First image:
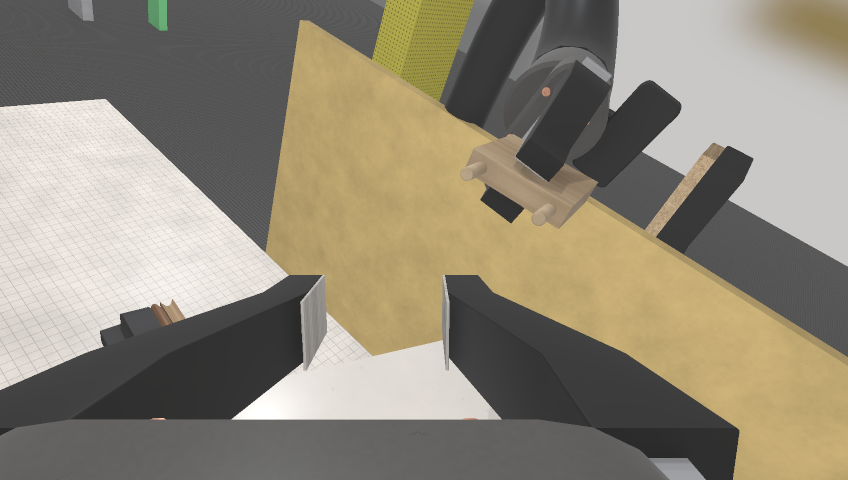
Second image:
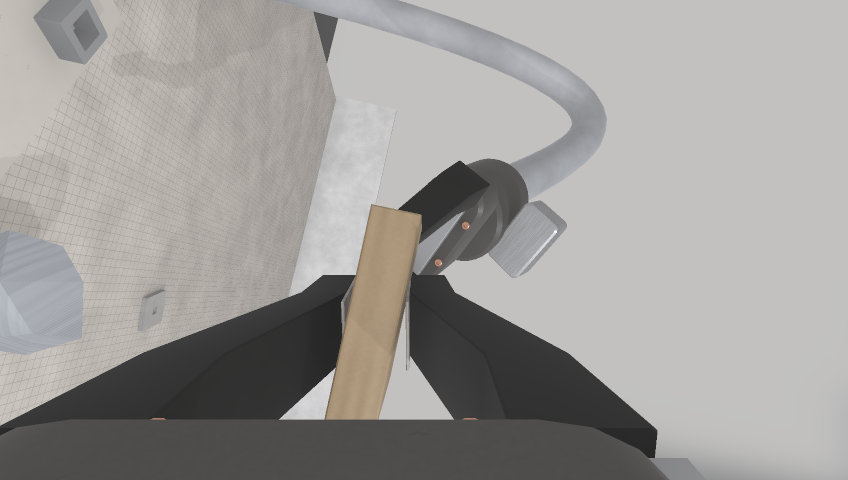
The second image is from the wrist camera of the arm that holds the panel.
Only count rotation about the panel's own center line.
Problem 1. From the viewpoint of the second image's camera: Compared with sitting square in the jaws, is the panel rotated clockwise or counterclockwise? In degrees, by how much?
clockwise, 12°
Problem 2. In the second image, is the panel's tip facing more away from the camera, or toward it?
away
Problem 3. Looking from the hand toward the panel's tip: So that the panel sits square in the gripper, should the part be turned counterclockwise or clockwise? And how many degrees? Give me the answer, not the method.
counterclockwise, 12°
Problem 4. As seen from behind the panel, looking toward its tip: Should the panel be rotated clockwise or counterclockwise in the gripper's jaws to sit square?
counterclockwise
